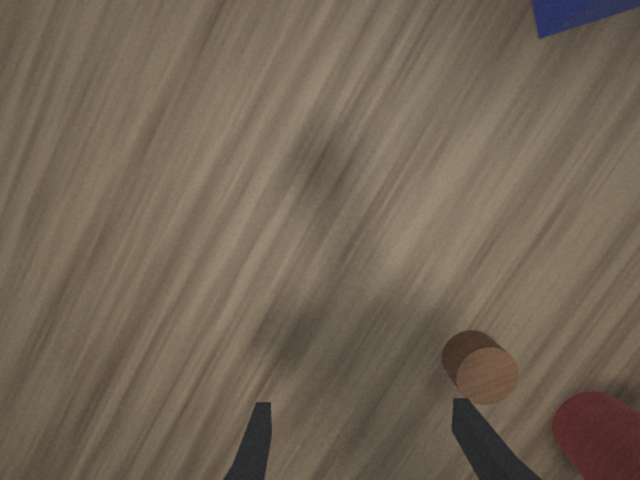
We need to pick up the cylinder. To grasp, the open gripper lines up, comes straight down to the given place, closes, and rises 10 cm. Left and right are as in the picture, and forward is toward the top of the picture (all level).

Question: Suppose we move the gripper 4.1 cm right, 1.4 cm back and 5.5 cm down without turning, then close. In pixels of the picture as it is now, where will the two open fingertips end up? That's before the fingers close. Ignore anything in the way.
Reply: (360, 370) and (483, 368)

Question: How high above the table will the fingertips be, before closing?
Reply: 1.1 cm

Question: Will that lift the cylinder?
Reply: No.

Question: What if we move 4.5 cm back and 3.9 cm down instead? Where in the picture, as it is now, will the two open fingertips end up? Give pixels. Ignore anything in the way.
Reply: (283, 444) and (414, 441)

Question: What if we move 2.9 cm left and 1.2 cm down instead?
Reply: (203, 399) and (369, 395)

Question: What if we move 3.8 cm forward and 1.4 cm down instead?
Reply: (273, 307) and (444, 305)

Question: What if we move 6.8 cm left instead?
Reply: (84, 421) and (268, 417)

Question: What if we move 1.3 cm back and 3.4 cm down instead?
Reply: (281, 393) and (420, 390)

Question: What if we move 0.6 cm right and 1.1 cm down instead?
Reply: (289, 400) and (455, 396)
